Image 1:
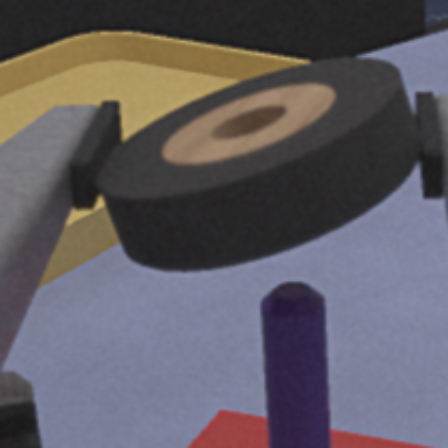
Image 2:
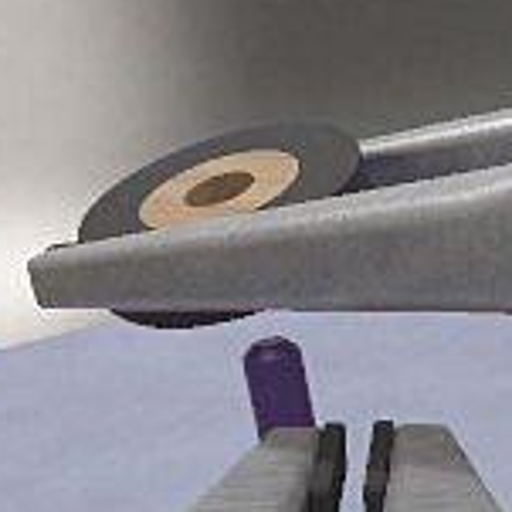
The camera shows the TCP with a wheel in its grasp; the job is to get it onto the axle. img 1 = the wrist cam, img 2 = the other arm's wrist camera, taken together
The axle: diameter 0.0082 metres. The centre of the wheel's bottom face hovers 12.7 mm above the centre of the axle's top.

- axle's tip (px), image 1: [292, 289]
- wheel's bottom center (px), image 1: [275, 195]
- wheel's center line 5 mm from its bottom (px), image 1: [262, 158]
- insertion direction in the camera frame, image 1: [0.02, 0.95, 0.30]
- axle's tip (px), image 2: [268, 341]
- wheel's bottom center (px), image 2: [243, 254]
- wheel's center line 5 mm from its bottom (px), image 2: [231, 221]
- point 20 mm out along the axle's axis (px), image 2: [238, 198]
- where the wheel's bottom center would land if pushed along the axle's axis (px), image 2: [262, 344]
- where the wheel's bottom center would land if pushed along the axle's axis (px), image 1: [280, 289]
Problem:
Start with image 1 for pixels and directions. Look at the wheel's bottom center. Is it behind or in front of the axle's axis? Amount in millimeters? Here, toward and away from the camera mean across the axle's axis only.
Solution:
behind, 0.3 mm
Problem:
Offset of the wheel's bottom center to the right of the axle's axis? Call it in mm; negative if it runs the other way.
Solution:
-1.5
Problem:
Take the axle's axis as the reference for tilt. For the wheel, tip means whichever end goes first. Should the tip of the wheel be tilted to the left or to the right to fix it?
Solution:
The tip should be tilted to the left.
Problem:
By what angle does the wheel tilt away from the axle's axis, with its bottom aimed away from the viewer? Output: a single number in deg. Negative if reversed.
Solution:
-2
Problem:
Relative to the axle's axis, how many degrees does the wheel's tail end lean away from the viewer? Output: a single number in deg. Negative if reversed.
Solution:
2
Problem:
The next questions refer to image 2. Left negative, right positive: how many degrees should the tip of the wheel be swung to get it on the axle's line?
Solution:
-8°
